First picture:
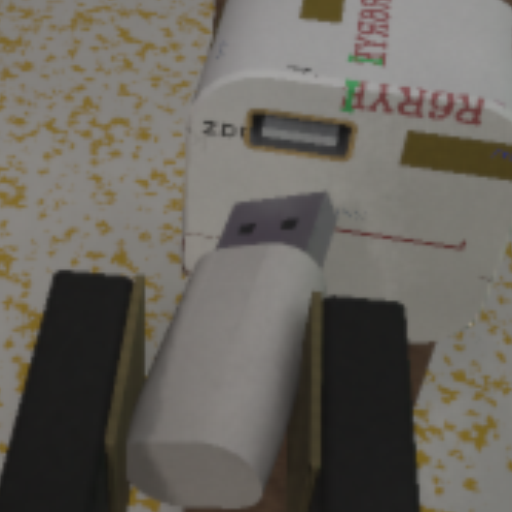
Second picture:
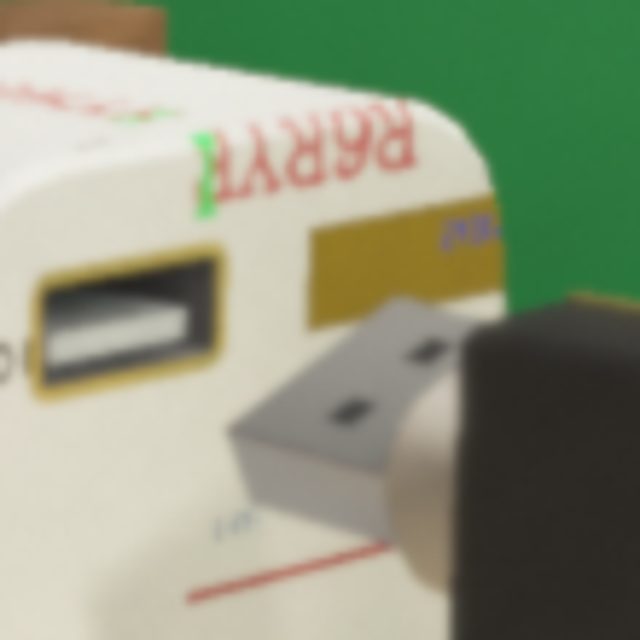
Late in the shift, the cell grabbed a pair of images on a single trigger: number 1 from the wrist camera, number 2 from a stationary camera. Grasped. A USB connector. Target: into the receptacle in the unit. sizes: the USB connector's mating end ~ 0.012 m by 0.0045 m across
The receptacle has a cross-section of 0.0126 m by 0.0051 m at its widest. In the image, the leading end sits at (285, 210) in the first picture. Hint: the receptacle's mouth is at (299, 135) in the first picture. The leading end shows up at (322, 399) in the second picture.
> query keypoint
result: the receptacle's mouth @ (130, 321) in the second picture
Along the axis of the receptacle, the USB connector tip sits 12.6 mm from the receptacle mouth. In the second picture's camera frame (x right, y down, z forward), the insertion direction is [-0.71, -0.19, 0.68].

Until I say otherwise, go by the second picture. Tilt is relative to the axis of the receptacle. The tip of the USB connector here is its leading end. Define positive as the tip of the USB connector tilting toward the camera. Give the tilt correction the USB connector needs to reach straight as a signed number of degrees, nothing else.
6.4

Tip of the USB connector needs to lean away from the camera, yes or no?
No

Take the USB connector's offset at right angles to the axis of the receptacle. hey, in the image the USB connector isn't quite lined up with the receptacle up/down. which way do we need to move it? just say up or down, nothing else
up

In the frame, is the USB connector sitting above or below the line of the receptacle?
Below

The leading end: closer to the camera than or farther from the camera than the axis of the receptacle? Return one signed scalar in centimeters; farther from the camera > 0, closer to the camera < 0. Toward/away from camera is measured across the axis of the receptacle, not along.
0.04

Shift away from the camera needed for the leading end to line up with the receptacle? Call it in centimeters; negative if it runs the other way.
-0.04

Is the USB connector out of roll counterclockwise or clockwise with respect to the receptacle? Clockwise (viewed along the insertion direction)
Counterclockwise

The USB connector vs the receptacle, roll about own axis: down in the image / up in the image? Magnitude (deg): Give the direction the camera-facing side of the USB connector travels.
24.8° down

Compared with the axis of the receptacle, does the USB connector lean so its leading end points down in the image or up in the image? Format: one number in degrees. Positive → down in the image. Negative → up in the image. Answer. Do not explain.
-1.7

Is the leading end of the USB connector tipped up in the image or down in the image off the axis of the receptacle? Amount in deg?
1.7° up

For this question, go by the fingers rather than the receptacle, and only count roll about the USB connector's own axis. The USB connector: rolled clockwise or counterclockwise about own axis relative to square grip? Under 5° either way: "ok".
Counterclockwise
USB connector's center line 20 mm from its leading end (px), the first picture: (242, 329)
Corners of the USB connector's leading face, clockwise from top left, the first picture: (233, 201), (327, 189), (338, 219), (246, 230)
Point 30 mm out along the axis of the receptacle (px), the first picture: (269, 305)
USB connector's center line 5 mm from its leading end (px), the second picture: (394, 419)
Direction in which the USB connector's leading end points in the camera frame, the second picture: [-0.62, -0.21, 0.75]
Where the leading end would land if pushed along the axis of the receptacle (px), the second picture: (127, 356)
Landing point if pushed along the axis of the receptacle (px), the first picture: (296, 146)

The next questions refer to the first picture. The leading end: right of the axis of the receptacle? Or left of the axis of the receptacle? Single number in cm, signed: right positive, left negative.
-0.01
